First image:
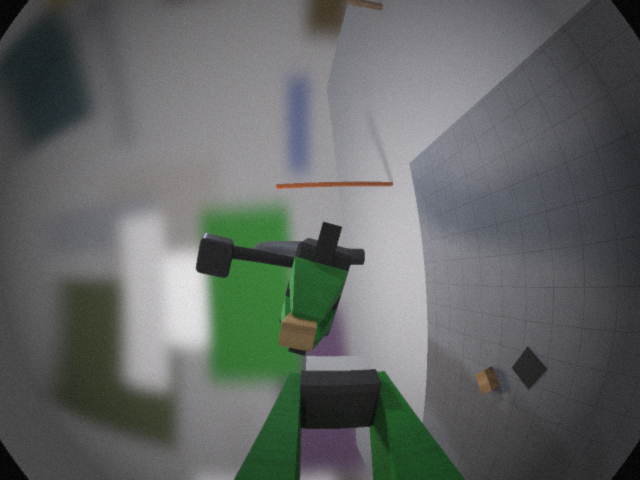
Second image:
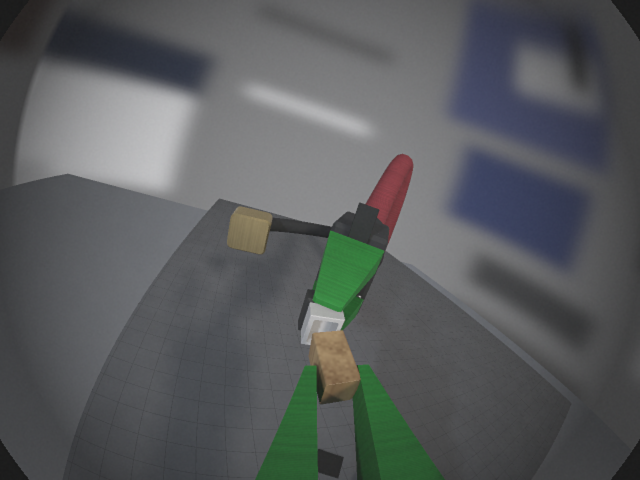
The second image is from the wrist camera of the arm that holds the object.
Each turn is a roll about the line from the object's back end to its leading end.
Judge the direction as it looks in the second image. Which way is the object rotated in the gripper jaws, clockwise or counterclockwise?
clockwise
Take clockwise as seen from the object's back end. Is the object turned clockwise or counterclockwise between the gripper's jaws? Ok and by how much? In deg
clockwise, 5.6 deg
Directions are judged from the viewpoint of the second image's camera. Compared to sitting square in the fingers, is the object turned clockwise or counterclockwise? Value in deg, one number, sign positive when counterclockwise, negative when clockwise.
-5.6
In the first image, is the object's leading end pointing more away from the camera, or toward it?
toward
